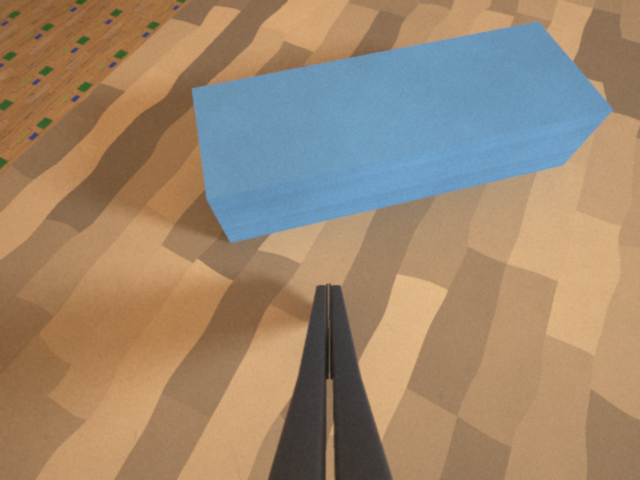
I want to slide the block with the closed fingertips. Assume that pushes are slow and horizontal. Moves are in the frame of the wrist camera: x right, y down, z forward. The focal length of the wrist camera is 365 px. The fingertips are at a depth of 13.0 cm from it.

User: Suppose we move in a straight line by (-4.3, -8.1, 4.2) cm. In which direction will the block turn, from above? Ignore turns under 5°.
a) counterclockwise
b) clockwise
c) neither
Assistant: b
